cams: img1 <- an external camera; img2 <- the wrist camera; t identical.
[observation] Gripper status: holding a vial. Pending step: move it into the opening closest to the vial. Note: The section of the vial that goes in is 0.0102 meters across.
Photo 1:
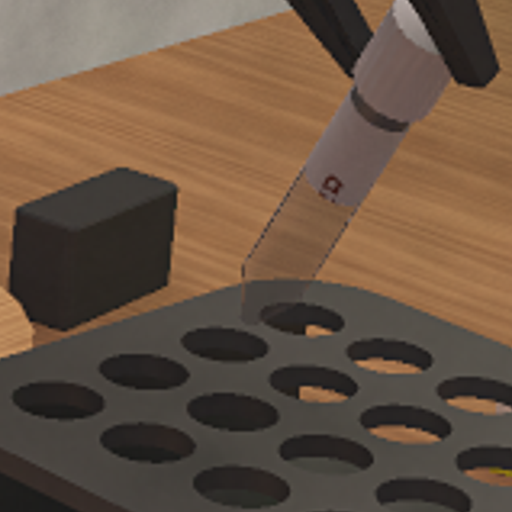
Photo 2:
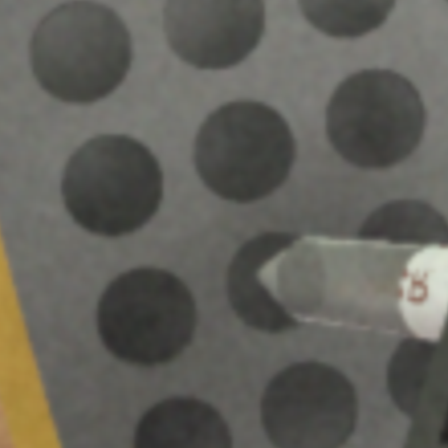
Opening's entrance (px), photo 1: (232, 412)
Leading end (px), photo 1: (248, 318)
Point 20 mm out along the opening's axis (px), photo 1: (246, 286)
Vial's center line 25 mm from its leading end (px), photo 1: (315, 211)
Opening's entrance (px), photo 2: (276, 282)
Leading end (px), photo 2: (267, 275)
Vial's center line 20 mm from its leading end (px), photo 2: (363, 285)
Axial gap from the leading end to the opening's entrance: 13.6 mm
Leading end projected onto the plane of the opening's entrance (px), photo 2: (260, 263)
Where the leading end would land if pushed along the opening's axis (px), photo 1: (239, 403)
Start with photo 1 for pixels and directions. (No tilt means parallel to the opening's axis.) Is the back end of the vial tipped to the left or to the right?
right
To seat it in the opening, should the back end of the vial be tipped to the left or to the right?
left
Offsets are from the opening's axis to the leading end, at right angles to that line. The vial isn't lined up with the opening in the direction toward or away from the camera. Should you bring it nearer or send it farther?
Nearer
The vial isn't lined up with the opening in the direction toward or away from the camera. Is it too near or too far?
Too far
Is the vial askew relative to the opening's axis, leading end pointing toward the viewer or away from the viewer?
Away
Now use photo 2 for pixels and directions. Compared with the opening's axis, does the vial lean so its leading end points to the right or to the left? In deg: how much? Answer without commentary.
31° left
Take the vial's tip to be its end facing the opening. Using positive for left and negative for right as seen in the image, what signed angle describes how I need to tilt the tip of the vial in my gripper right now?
-31°
